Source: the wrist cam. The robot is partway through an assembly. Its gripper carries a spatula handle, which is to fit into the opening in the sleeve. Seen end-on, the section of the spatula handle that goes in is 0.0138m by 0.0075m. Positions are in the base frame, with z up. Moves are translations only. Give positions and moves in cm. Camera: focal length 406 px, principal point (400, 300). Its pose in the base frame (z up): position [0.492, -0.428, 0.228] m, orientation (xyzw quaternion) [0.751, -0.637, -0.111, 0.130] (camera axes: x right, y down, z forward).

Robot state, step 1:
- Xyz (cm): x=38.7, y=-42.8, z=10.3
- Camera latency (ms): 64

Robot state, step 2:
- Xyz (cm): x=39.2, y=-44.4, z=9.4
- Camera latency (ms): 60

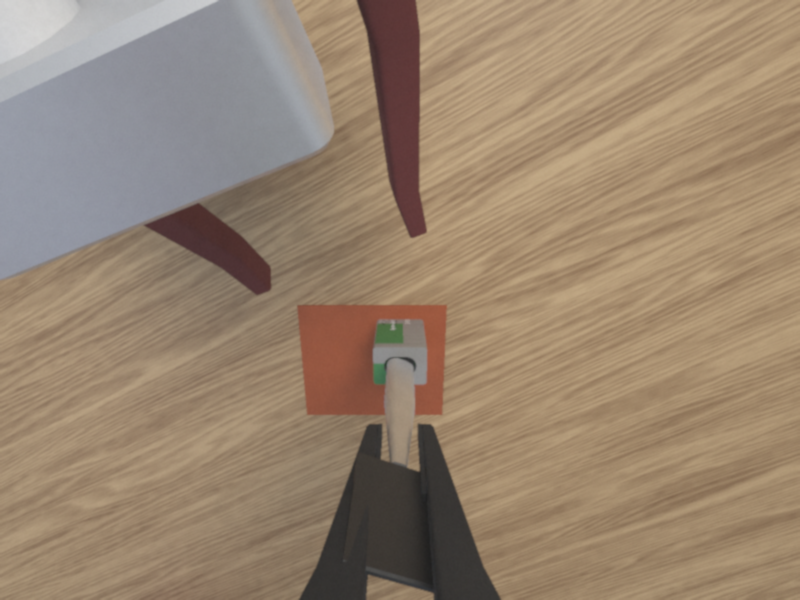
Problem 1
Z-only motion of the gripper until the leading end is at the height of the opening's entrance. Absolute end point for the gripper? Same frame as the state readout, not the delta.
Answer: x=39.2, y=-44.4, z=9.3

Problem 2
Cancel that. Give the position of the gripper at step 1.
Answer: x=38.7, y=-42.8, z=10.3
